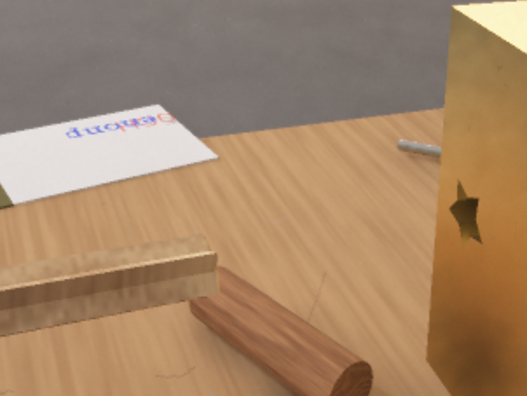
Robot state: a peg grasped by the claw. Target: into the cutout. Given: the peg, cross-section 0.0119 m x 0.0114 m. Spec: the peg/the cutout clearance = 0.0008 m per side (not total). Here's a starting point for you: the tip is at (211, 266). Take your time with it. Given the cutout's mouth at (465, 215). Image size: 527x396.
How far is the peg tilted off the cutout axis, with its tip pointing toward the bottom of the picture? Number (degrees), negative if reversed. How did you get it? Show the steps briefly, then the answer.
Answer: Tip at (211, 266)
30 mm back along its center line: (50, 295)
If it were straight, that would be at (47, 291)
The difference has a component of 4.8 px toward the bottom of the picture
At about 5.9 px/mm, that's 4.8 / 5.9 = 0.8 mm
Its tail end leans asin(0.8 / 30) = 2° that way, so its tip points toward the top of the picture
=> -2
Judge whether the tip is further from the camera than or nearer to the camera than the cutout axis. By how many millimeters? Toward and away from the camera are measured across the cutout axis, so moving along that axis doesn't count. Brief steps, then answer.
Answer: Tip at (211, 266), cutout at (465, 215)
Gap along the axis ≈ 55.2 mm
Pushed straight in, it lands at (475, 227)
Its miss has a component of 7.0 px nearer to the camera
Scale that way ≈ 2.16 px/mm
Offset = 7.0 / 2.16 = 3.2 mm
=> Nearer, 3.2 mm
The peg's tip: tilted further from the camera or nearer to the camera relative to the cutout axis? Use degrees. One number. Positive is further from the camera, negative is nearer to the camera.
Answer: 7
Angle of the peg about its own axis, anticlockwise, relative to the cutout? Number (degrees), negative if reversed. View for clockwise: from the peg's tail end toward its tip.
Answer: 0
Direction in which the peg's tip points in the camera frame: [0.91, -0.05, 0.42]
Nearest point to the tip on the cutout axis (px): (206, 253)
